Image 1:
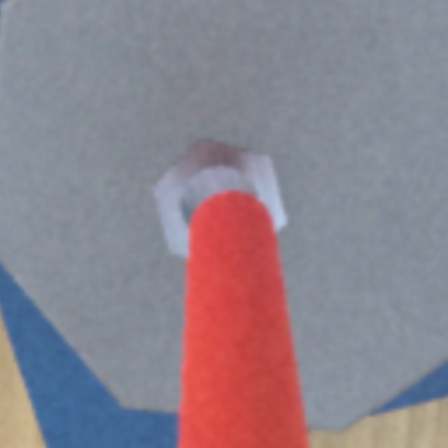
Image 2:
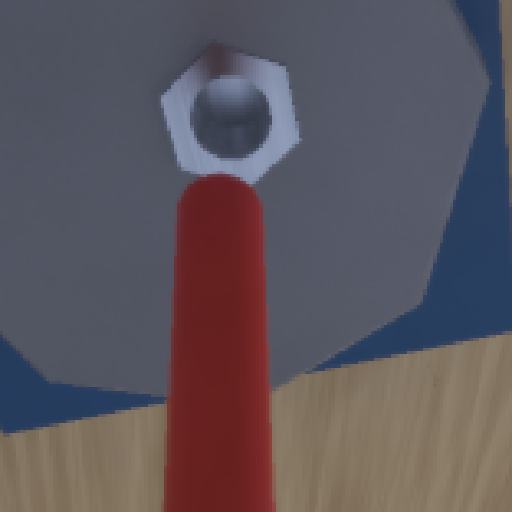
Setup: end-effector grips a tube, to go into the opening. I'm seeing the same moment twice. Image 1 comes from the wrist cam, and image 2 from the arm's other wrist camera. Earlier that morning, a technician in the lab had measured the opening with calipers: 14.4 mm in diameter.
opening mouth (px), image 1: [219, 204]
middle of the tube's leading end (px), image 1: [232, 232]
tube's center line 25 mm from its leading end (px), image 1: [234, 279]
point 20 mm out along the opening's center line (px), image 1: [220, 235]
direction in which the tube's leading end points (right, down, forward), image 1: [-0.07, -0.42, 0.90]
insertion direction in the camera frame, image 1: [-0.07, -0.42, 0.90]
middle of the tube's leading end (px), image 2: [219, 215]
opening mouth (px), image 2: [231, 119]
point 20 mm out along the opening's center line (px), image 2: [231, 176]
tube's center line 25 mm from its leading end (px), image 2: [219, 302]
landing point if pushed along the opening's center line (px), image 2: [220, 134]
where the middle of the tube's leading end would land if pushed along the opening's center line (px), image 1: [230, 190]
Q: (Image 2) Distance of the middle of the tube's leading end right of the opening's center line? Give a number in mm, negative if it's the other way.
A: -2
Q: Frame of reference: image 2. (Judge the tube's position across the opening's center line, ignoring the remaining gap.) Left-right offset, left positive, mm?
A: 2 mm
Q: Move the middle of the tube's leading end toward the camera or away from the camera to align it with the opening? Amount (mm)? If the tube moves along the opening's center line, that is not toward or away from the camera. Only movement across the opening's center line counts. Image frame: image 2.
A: 3 mm toward
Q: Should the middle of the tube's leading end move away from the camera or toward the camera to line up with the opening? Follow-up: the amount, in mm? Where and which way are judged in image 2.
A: 3 mm toward
